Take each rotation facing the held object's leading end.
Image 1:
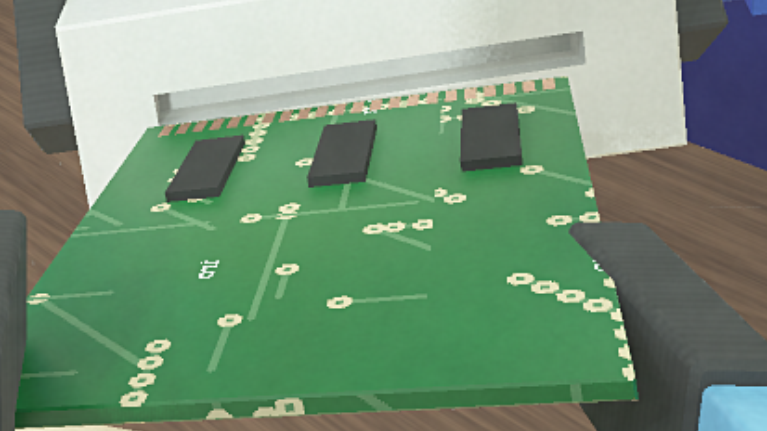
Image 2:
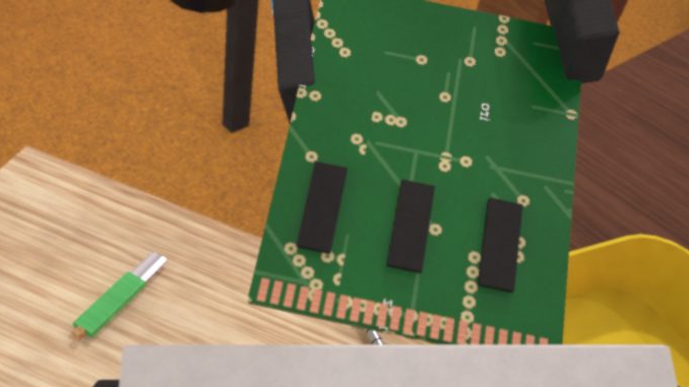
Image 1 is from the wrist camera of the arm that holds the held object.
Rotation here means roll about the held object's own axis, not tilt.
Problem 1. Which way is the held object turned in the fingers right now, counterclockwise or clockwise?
clockwise
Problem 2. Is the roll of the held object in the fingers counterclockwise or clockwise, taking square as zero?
clockwise
